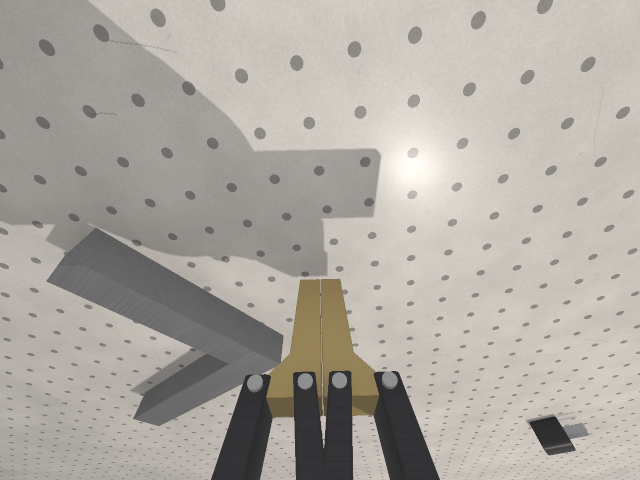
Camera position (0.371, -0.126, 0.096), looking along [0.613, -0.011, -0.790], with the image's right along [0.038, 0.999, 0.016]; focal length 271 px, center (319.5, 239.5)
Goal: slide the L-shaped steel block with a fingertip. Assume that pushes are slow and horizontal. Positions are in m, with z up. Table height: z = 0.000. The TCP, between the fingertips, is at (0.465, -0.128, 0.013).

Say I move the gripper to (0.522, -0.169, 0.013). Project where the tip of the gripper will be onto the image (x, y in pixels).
(254, 359)

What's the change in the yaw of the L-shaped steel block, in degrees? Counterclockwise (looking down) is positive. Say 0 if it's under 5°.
-14
